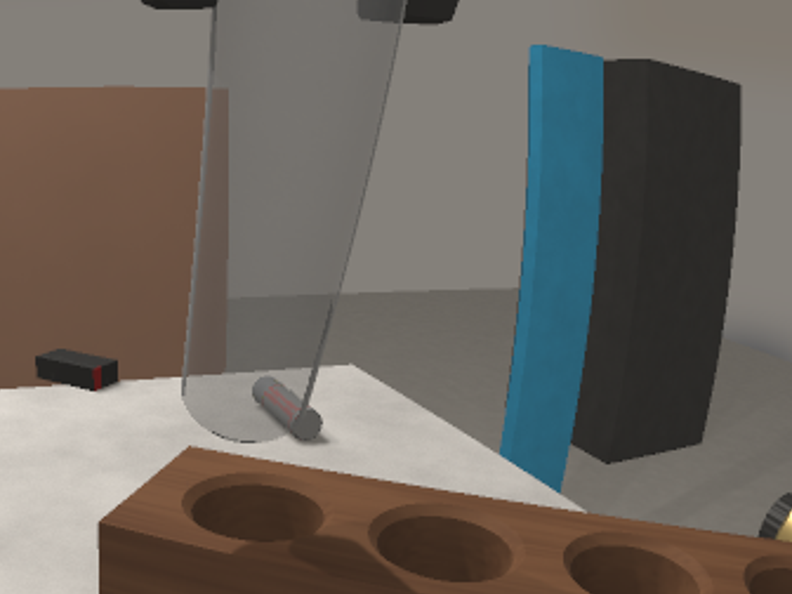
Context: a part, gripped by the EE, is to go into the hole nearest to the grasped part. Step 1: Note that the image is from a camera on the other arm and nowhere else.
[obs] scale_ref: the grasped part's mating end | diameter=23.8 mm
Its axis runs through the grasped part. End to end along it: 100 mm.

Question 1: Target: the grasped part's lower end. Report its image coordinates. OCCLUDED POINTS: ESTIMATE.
(244, 394)

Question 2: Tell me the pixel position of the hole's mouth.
(258, 504)

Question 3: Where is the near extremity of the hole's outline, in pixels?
(257, 536)

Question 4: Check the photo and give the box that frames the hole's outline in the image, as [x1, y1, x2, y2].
[191, 476, 324, 536]

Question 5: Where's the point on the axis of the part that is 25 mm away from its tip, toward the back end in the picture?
(263, 295)

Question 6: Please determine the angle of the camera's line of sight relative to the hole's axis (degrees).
64

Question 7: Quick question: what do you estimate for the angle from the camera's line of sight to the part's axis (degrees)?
41

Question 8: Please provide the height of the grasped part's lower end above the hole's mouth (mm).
24.5

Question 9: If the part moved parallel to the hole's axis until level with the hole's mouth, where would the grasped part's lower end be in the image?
(238, 512)

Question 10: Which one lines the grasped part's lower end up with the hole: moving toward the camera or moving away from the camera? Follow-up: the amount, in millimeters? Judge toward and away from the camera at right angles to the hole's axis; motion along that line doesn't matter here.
4.4 mm away

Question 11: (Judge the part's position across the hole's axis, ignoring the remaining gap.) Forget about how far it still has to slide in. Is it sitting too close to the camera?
Yes

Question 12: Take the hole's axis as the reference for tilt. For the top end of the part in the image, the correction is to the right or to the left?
left

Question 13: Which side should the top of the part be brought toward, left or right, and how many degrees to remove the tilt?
Left, 6°

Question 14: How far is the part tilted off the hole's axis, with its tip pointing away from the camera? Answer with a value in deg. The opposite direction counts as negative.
31

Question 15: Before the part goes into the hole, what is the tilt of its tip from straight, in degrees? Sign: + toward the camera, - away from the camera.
-31°

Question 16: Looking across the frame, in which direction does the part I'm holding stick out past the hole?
To the left.

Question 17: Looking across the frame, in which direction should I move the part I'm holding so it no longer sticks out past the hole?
To the right.
